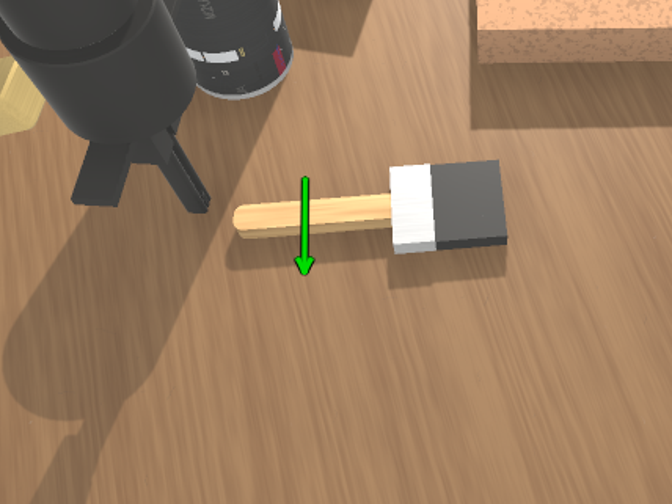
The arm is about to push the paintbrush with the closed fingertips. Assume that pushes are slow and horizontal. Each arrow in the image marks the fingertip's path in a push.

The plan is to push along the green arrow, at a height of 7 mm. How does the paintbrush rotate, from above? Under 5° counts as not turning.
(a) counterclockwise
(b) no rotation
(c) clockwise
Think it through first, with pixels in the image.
The push goes from [305, 179] to [304, 271].
In the image, it goes mostly down.
The center of mass is at [401, 209].
The push's line passes left of the center of mass.
Pushing down, left of the center of mass, turns it counterclockwise.
Answer: a
